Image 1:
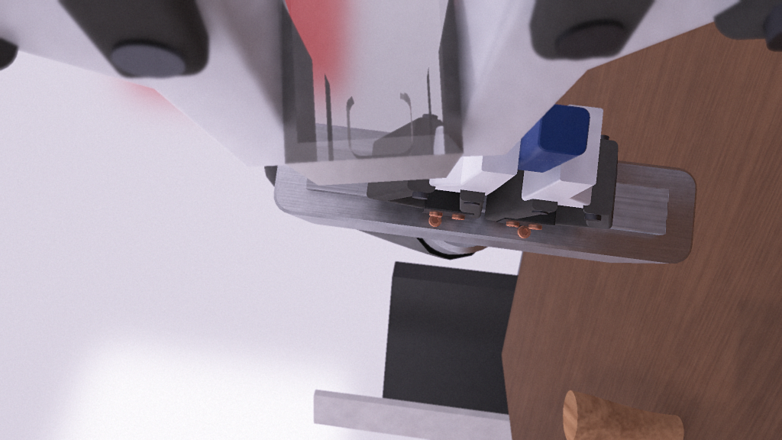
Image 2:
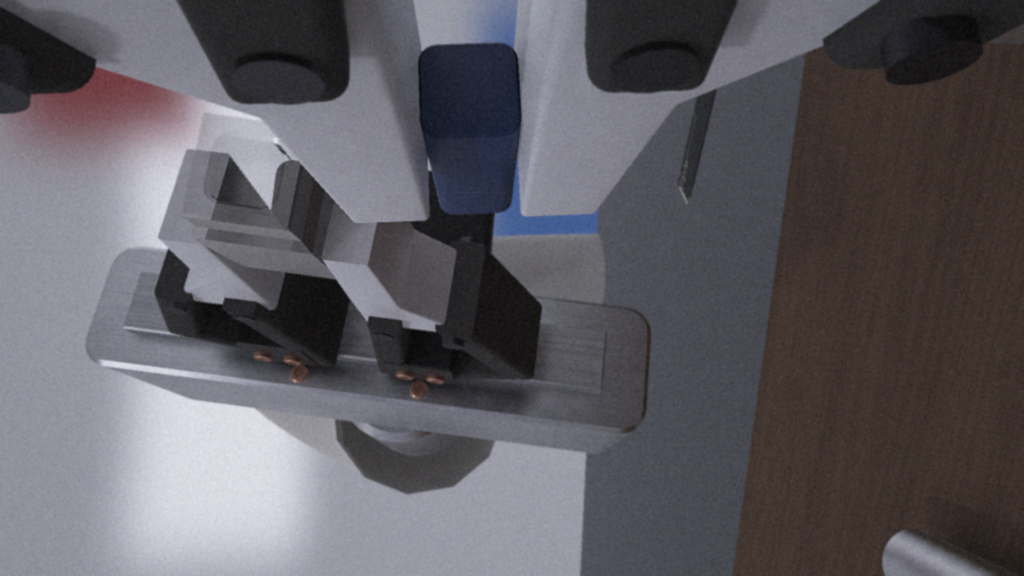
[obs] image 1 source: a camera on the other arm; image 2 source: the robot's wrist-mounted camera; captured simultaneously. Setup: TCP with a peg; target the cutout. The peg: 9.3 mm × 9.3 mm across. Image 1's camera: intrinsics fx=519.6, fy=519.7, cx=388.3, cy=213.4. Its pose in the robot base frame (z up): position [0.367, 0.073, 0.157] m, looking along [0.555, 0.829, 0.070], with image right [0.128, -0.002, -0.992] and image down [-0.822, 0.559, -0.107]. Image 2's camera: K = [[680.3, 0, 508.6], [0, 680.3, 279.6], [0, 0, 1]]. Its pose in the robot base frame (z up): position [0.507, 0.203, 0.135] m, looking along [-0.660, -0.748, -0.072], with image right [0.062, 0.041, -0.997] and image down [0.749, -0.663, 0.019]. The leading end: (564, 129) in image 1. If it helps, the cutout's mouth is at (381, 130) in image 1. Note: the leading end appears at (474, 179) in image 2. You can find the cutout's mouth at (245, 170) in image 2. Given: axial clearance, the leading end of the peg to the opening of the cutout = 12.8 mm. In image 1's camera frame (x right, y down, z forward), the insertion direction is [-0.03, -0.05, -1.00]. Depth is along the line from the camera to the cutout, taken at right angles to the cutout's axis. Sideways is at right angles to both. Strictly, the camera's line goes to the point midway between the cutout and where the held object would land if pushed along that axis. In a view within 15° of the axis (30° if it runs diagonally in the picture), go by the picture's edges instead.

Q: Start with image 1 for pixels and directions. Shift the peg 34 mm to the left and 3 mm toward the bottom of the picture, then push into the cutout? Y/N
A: No. Roll the peg 11 degrees clockwise, as seen from its rear end. Then make that move, and push it straight in.
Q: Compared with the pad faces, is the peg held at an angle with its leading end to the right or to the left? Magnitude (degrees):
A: 0 degrees
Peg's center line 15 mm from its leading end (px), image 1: (543, 143)
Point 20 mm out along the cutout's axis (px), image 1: (385, 150)
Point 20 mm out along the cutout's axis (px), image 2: (186, 113)
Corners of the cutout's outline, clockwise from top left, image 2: (218, 133), (286, 142), (272, 207), (203, 198)
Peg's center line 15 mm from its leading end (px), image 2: (472, 133)
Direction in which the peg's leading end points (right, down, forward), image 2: [-0.03, 0.18, 0.98]
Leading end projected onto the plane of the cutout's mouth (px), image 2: (476, 207)
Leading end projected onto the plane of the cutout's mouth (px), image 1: (588, 112)
